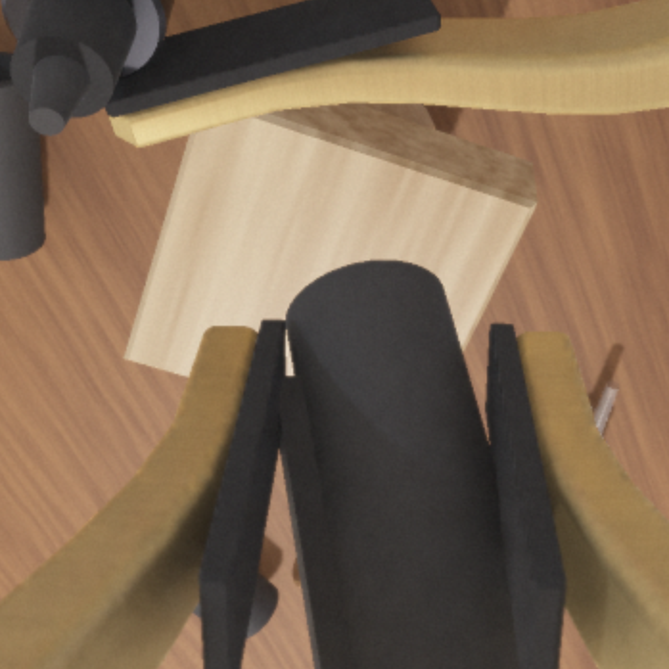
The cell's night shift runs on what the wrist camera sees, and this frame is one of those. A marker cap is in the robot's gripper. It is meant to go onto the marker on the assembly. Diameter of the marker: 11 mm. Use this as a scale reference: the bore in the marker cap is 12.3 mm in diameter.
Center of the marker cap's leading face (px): [365, 309]
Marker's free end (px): [46, 122]
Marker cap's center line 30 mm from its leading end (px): [432, 596]
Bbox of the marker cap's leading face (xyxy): [284, 257, 444, 356]
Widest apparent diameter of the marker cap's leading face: 163 px
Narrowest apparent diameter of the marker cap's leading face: 93 px
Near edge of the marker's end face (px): [47, 108]
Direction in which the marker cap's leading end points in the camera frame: [-0.20, -0.75, 0.63]
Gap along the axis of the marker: 0.64 cm
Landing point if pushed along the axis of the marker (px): [367, 263]
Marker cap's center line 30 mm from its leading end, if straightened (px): [355, 585]

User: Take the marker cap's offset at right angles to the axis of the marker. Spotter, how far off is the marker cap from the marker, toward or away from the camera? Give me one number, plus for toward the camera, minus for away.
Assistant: -11.2 mm

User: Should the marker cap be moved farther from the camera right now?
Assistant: No

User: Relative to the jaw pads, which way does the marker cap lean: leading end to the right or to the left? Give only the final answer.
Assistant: Left

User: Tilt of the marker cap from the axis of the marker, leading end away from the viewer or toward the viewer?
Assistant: Toward

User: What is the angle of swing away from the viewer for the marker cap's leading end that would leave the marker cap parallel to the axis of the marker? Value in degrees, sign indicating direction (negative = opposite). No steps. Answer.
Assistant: 3
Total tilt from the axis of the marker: 14°
